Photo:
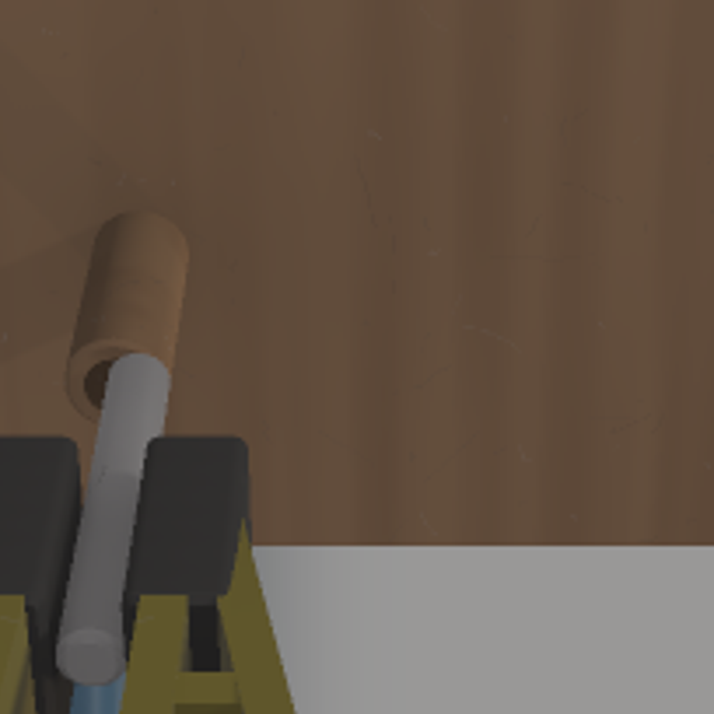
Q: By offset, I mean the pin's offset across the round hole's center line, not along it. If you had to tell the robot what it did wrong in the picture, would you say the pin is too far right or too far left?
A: I'd say it's too far right.
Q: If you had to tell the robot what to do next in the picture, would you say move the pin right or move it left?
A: I'd say move it left.
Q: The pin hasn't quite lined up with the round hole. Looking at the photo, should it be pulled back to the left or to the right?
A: It should be pulled back to the left.
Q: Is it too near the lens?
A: Yes
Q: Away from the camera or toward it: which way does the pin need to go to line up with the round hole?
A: away
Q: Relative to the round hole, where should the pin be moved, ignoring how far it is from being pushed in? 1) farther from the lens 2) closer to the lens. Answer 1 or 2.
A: 1
